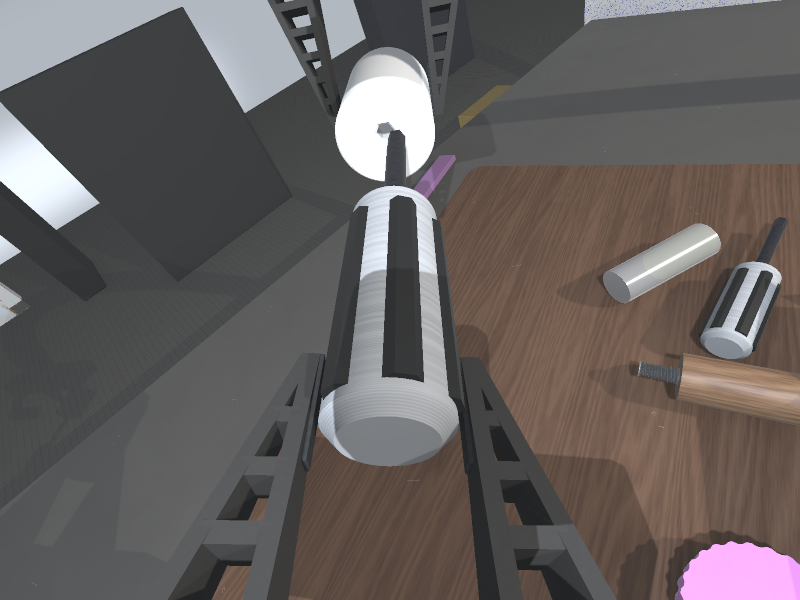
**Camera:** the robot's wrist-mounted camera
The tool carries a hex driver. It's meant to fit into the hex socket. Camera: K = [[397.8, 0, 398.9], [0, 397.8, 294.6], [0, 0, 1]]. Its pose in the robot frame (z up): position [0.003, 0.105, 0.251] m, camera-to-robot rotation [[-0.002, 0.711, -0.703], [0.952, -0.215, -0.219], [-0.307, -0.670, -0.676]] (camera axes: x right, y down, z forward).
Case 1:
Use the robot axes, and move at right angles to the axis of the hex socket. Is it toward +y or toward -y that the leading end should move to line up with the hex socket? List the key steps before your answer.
Move to the right ≈ -4.6 mm, along [0.01, 0.93, -0.38]
Move further from the camera ≈ 1.3 mm, along [0.02, -0.38, -0.93]
y: -4.6 × 0.93 + 1.3 × -0.38 = -4.8 mm
Answer: -y

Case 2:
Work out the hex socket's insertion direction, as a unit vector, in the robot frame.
[-1.00, 0.00, -0.02]

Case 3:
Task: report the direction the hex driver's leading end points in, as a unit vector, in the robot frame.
[-1.00, 0.00, -0.02]

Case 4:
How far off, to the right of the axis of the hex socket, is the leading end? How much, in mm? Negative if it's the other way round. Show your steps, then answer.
Leading end at x=396, y=137, hex socket at x=385, y=132
Gap along the axis ≈ 7.0 mm
Pushed straight in, it lands at x=396, y=130
Its miss has a component of 11.4 px to the right
Scale that way ≈ 2.46 px/mm
Offset = 11.4 / 2.46 = 4.6 mm
Answer: 4.6

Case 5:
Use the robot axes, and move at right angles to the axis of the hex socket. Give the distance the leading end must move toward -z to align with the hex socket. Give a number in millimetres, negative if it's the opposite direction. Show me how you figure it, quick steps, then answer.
Move to the right ≈ -4.6 mm, along [0.01, 0.93, -0.38]
Move further from the camera ≈ 1.3 mm, along [0.02, -0.38, -0.93]
z: -4.6 × -0.38 + 1.3 × -0.93 = 0.5 mm
Answer: -0.5

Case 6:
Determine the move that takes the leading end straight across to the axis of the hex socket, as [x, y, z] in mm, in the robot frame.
[0.0, -4.8, 0.5]
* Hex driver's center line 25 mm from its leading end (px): x=395, y=167
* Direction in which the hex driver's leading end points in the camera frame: [0.01, -0.70, 0.72]
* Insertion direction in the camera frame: [0.01, -0.70, 0.72]
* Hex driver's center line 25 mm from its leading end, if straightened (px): x=395, y=167
